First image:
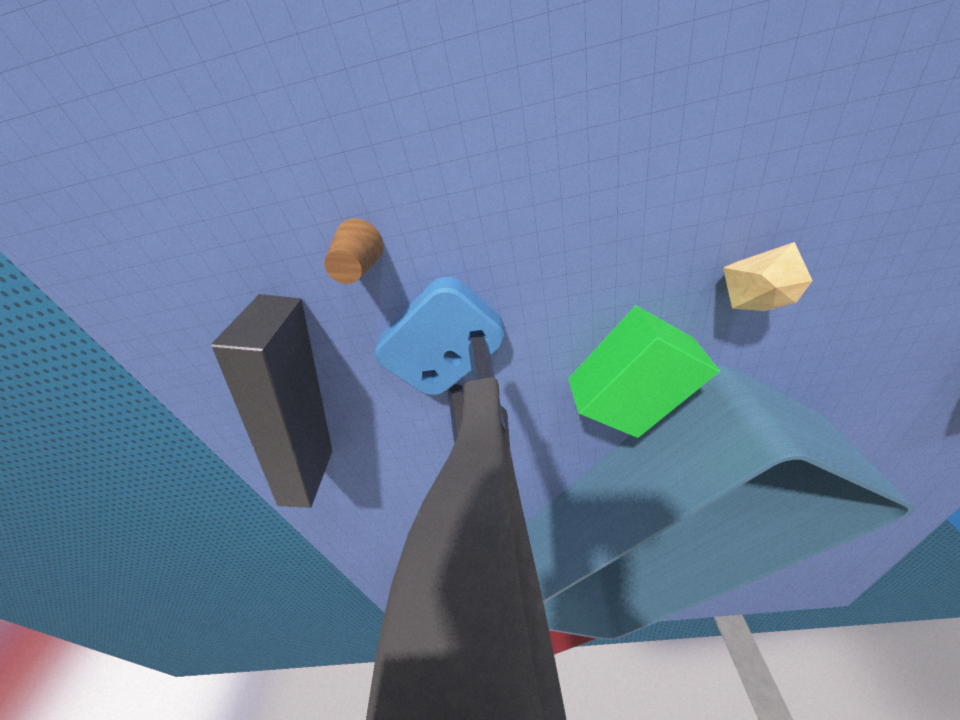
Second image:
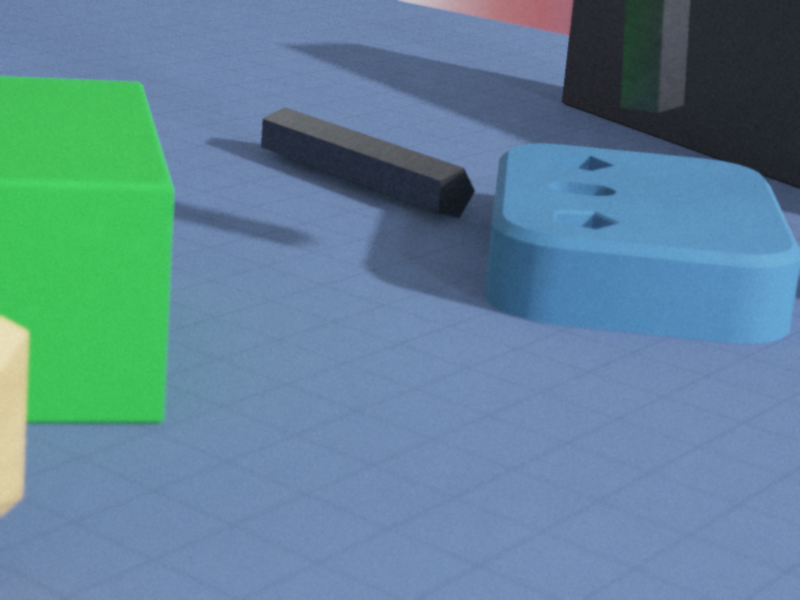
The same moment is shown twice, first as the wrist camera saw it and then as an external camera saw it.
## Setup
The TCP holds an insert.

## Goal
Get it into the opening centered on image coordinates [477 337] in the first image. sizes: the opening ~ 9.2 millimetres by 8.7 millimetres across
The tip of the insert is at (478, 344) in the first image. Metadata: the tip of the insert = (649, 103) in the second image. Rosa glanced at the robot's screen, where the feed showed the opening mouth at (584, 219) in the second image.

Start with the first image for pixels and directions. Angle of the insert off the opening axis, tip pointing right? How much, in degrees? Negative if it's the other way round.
-6
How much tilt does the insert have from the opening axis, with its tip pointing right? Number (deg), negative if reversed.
-6
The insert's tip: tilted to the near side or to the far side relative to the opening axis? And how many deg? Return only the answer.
near side, 1°
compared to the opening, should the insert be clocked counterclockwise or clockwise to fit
counterclockwise
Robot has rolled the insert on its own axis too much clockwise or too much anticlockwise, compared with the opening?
clockwise
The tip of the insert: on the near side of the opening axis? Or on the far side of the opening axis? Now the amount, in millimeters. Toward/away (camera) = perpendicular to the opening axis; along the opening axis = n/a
near side, 9.8 mm
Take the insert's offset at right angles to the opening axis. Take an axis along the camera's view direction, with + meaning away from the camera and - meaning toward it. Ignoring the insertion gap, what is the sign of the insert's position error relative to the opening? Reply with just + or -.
-
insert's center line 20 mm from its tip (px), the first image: (483, 375)
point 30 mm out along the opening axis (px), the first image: (477, 378)
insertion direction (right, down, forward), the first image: [-0.01, -0.63, 0.78]
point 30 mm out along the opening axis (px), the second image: (609, 9)
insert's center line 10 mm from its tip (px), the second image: (653, 30)
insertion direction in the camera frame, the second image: [-0.08, 0.95, 0.31]
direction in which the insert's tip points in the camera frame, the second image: [0.00, 0.93, 0.36]
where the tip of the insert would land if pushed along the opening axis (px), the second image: (632, 237)
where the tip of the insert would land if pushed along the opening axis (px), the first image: (478, 320)
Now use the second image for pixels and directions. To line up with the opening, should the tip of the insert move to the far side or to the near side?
far side
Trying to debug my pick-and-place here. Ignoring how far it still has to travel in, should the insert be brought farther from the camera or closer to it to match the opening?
Farther
